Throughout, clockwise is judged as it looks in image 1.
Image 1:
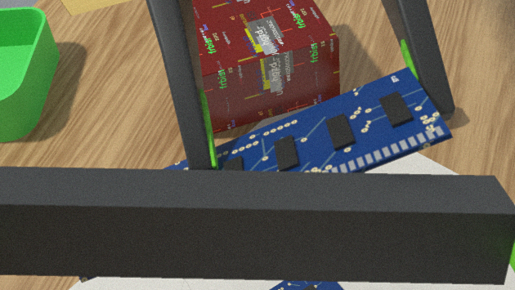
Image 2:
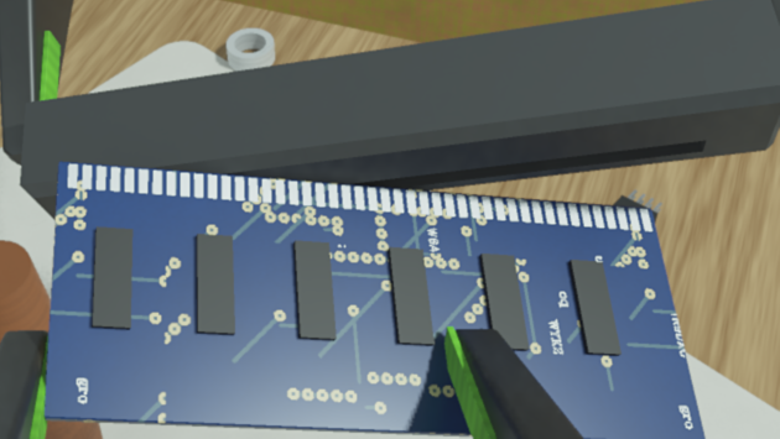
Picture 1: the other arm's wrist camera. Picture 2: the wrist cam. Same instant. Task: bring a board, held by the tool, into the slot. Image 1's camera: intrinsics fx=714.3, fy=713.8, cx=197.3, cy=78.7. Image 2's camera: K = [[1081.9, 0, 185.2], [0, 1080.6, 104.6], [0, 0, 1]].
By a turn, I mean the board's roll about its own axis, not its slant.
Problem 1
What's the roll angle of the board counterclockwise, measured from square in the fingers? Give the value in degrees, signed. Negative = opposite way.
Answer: +11
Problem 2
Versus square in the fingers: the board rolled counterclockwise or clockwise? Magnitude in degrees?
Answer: Counterclockwise, 11 degrees
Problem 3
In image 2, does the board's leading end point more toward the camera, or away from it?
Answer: Away
